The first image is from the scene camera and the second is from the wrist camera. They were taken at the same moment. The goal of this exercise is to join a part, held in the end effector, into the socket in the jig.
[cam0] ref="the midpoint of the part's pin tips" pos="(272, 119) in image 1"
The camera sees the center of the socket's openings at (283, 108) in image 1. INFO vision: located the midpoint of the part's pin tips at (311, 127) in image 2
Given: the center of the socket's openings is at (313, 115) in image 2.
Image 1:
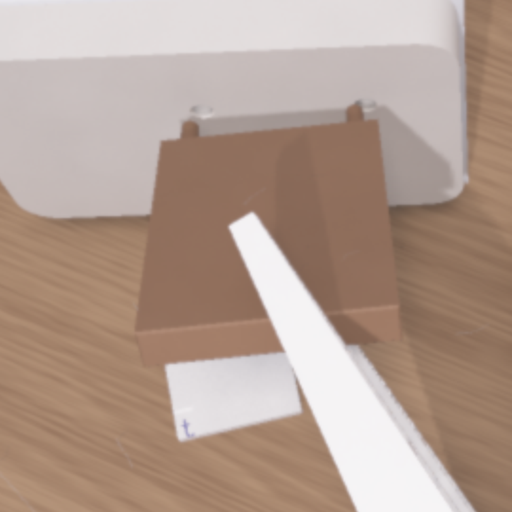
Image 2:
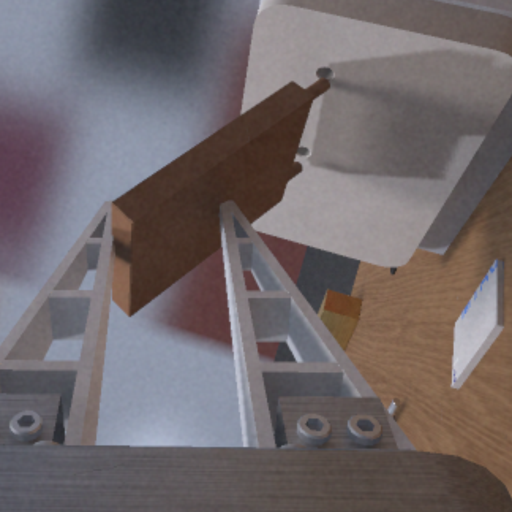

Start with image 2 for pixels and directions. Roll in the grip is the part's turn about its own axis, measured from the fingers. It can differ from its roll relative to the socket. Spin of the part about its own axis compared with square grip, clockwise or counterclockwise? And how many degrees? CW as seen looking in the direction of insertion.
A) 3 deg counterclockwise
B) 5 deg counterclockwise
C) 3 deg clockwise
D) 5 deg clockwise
D

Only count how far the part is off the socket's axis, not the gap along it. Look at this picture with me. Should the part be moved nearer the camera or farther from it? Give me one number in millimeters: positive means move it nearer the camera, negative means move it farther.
+2.5 mm

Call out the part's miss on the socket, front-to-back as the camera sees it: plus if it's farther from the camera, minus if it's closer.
+2.5 mm

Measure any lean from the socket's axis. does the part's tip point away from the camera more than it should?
yes

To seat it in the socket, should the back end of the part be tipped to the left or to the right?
right

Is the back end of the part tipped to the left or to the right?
left
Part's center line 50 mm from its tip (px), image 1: (271, 247)
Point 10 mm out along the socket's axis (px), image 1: (283, 147)
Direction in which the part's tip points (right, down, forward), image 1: [-0.09, -0.65, 0.75]
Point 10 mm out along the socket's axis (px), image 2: (306, 140)
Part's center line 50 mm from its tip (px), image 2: (196, 210)
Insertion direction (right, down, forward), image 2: [0.34, -0.80, 0.49]
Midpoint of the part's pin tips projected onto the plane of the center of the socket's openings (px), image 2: (313, 121)
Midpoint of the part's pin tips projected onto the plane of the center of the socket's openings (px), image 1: (272, 109)

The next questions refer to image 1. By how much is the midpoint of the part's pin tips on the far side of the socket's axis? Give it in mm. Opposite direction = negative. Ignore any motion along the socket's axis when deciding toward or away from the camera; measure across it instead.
0.8

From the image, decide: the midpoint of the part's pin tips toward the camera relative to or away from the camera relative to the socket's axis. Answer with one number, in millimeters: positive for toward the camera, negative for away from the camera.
-0.8
